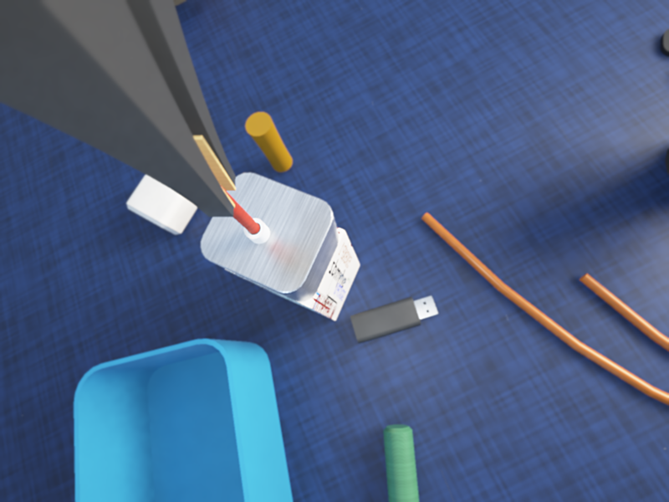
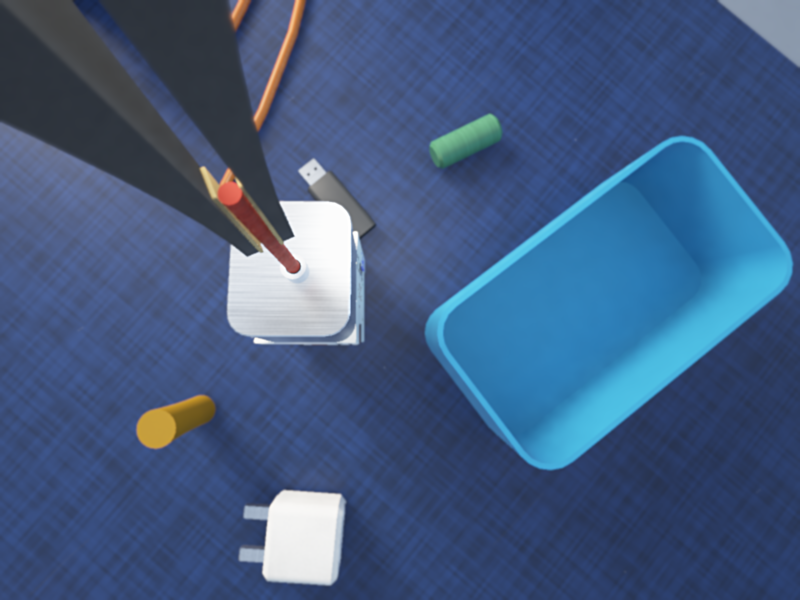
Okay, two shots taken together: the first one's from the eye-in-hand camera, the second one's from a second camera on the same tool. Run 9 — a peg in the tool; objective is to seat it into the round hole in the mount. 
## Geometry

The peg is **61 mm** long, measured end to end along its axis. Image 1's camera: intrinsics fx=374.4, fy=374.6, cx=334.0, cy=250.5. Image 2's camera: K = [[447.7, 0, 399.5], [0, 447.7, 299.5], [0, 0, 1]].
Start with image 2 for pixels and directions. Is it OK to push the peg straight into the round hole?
Yes. It's lined up and straight, so slide it straight in.
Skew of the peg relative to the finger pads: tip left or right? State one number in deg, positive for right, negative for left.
0
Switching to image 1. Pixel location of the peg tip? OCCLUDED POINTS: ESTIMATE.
(253, 228)
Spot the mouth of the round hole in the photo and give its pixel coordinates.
(254, 228)
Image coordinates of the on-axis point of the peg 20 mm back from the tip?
(236, 211)
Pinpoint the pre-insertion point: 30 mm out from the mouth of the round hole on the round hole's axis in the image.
(225, 200)
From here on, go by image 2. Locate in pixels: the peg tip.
(292, 266)
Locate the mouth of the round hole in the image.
(293, 266)
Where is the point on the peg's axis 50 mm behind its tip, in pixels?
(246, 213)
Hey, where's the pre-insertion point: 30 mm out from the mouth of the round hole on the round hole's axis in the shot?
(270, 240)
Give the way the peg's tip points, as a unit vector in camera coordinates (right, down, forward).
[-0.04, 0.15, 0.99]
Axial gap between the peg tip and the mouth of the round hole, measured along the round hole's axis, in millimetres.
0.2 mm
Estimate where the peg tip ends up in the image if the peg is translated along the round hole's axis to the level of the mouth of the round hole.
(293, 266)
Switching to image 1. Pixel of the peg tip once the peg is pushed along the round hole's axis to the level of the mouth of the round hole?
(254, 228)
